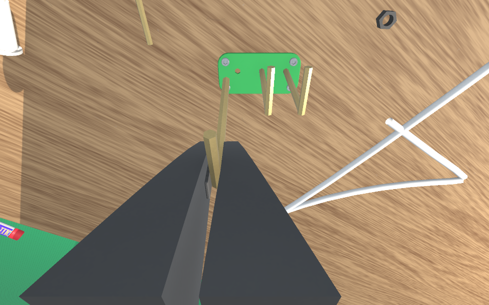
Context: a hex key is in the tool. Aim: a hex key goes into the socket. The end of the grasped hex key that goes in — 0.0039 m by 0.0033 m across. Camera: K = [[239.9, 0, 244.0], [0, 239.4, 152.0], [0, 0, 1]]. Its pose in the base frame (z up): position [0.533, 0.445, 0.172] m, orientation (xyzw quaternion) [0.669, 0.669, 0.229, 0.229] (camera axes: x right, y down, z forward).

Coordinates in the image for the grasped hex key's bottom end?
(226, 79)

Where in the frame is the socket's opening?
(237, 71)

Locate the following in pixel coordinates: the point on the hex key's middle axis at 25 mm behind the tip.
(223, 110)

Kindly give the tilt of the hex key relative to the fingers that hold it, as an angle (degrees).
10.6 degrees

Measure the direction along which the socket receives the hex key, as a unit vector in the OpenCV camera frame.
[0.00, -0.61, 0.79]

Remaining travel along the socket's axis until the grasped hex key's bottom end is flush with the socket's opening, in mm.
47.7 mm

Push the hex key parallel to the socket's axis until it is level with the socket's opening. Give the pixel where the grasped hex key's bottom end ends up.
(230, 53)

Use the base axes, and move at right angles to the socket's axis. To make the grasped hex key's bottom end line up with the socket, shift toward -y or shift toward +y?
+y

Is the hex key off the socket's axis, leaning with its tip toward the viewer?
Yes

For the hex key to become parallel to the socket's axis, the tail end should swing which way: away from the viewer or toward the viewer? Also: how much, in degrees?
Toward, 10.5 degrees

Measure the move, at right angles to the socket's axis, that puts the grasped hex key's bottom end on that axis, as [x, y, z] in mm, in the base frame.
[12.0, 4.5, 0.0]

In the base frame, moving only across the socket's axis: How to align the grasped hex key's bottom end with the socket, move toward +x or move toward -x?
+x

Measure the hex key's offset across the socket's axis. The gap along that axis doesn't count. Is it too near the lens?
Yes

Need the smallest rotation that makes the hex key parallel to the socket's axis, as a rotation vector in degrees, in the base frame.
[0, -11, 0]

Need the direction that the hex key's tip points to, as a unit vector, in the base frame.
[-0.18, 0.00, -0.98]

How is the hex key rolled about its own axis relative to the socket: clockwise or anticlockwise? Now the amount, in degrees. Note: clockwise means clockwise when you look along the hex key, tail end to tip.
Hard to tell from this view: probably between 11.0 degrees clockwise and 32.0 degrees anticlockwise. A closer look or another angle would help.
